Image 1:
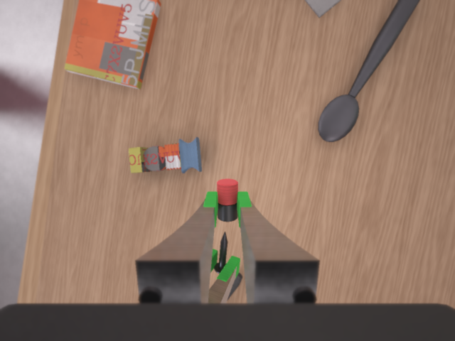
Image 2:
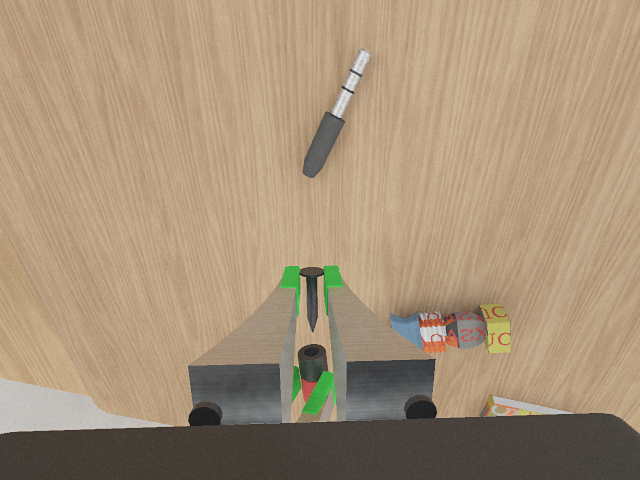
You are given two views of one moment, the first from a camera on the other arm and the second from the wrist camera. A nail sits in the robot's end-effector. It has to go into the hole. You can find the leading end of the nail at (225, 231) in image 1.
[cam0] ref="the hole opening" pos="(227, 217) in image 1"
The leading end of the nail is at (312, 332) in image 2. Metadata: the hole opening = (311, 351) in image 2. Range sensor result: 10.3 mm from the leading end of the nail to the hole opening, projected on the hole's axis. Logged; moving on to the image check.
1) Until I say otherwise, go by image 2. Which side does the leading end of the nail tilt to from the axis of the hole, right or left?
Left

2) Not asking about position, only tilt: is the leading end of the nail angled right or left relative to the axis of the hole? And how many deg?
5° left

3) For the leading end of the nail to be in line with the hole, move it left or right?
Left
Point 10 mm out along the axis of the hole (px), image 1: (227, 231)
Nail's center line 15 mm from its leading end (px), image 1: (223, 251)
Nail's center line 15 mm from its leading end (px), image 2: (312, 301)
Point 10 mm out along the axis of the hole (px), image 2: (309, 332)
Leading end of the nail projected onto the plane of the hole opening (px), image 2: (315, 352)
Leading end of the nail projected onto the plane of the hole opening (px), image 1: (224, 217)
